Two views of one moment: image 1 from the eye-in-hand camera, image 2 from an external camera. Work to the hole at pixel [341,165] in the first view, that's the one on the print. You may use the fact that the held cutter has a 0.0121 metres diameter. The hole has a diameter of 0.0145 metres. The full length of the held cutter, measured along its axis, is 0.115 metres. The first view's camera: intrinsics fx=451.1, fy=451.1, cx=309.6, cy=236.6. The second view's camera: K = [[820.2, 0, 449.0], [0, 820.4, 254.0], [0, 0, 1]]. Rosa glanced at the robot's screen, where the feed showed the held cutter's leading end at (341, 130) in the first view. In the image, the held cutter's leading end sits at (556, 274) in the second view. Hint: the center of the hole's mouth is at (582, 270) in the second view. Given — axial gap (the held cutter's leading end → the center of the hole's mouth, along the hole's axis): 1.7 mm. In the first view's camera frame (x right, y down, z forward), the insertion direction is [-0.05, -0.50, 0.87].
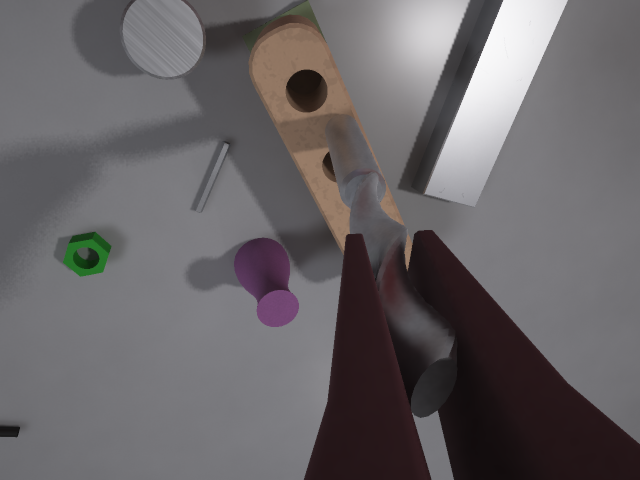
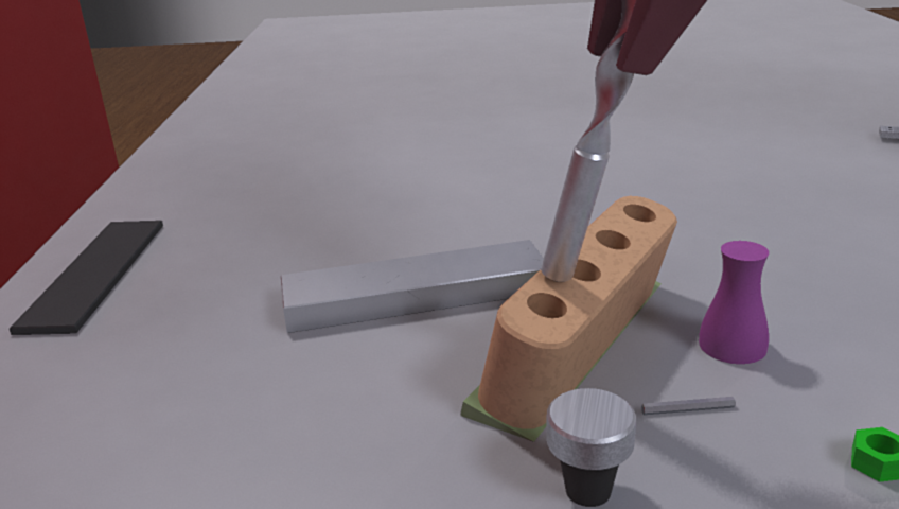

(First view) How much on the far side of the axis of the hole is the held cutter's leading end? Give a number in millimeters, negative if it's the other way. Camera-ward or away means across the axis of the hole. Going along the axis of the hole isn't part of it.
-13.2
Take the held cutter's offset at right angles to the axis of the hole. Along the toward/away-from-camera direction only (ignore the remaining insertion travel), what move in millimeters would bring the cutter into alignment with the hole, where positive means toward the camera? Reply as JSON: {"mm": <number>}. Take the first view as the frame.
{"mm": -13.2}
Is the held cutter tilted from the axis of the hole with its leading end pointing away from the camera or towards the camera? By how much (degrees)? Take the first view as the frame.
1 degree towards
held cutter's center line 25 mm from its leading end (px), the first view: (350, 155)
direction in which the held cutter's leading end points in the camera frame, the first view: [-0.05, -0.51, 0.86]
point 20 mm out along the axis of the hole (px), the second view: (595, 225)
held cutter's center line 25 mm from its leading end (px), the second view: (572, 216)
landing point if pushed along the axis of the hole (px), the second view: (555, 278)
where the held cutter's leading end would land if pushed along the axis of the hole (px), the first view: (341, 128)
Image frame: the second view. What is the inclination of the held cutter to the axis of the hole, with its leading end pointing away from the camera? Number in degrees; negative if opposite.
-1
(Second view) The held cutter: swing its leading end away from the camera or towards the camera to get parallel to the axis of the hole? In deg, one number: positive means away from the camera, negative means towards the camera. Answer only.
1
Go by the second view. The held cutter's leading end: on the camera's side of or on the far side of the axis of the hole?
camera's side
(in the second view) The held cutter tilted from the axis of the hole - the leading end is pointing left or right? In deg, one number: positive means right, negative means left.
0
